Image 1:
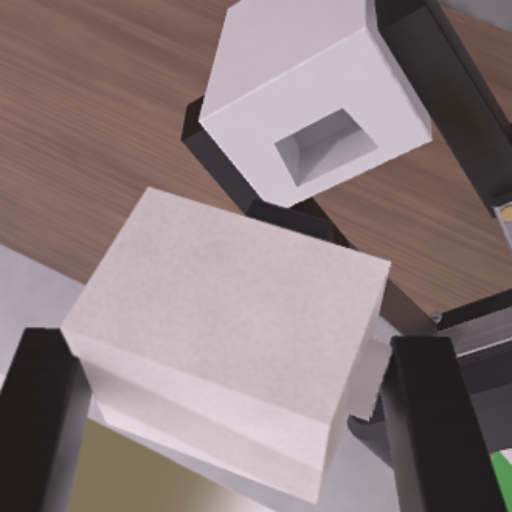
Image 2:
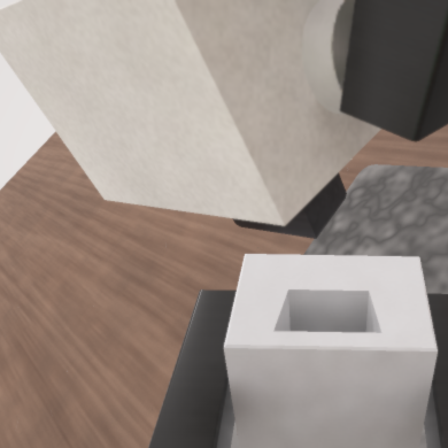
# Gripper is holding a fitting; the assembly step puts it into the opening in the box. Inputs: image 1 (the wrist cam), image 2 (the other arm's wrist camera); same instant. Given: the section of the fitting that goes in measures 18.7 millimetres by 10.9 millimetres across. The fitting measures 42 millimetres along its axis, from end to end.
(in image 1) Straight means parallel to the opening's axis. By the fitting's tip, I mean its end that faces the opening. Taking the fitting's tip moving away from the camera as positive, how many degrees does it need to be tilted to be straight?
12°

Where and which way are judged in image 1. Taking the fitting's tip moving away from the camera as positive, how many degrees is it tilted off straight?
-12°
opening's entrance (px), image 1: (322, 147)

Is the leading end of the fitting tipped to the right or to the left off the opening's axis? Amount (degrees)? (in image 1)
17 deg right

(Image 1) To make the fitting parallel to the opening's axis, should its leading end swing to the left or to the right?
left
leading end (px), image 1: (293, 227)

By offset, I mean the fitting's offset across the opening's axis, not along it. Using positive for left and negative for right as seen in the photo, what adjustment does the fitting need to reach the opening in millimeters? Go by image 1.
-5 mm
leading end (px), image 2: (294, 213)
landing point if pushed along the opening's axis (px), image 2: (298, 309)
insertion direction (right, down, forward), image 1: [0.08, -0.72, 0.69]
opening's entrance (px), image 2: (328, 310)

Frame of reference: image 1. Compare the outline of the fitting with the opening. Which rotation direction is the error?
Clockwise

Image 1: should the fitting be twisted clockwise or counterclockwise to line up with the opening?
counterclockwise
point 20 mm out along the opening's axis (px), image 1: (319, 209)
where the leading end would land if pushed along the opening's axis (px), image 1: (299, 159)
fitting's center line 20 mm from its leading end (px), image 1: (252, 312)
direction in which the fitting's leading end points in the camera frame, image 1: [0.37, -0.79, 0.49]
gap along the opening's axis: 22 mm

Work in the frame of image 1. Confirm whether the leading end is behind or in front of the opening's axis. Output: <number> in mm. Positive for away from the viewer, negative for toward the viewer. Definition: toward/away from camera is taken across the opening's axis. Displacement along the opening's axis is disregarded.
3
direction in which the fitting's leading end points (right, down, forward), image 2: [0.34, 0.74, 0.58]
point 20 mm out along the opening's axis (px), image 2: (329, 222)
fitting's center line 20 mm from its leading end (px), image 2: (242, 102)
